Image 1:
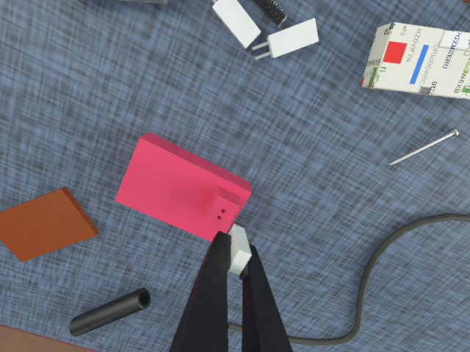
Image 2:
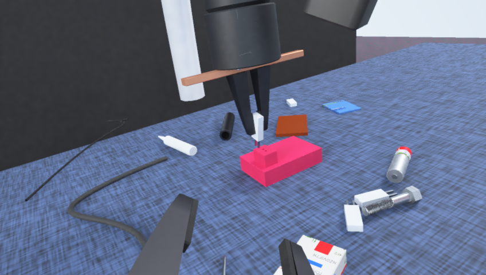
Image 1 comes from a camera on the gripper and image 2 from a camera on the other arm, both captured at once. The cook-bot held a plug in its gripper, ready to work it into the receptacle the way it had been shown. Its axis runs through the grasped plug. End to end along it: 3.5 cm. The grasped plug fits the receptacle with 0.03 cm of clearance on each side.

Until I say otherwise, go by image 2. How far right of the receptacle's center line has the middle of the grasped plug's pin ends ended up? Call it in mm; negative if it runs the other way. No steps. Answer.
-7
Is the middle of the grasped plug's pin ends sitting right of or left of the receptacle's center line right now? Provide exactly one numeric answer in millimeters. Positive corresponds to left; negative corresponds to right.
+7
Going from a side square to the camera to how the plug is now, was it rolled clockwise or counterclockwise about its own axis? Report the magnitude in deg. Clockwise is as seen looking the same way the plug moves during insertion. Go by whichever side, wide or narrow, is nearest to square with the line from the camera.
Hard to tell from this view: somewhere between 3° counterclockwise and 72° counterclockwise. A closer look or another angle would help.
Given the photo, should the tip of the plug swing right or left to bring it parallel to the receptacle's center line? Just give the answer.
Right
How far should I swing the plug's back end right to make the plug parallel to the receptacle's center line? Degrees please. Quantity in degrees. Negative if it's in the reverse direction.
-6
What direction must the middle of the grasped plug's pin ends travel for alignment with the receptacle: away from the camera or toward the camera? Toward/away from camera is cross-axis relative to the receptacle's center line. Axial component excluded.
Away
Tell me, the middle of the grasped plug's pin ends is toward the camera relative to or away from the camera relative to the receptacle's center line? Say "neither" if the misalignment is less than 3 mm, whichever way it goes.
Toward
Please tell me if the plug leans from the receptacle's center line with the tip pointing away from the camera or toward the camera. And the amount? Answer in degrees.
Away, 8°
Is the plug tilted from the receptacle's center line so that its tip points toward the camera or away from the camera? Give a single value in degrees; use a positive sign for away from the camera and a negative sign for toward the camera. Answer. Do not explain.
+8
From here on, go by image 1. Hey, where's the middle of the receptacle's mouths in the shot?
(221, 214)
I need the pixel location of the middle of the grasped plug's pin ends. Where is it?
(232, 226)
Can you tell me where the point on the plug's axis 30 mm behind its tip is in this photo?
(238, 256)
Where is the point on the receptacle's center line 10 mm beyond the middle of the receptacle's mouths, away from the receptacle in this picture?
(220, 224)
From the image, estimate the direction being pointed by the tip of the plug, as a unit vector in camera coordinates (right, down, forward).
[-0.09, -0.23, 0.97]
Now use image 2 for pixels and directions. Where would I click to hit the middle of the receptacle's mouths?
(264, 149)
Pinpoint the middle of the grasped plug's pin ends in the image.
(257, 146)
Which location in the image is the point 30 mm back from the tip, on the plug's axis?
(257, 119)
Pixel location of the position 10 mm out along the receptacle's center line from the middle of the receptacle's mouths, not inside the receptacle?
(263, 140)
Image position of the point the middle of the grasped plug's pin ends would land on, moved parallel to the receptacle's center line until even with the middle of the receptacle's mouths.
(257, 152)
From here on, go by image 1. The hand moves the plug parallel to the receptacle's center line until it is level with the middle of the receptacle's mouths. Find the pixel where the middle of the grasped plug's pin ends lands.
(232, 220)
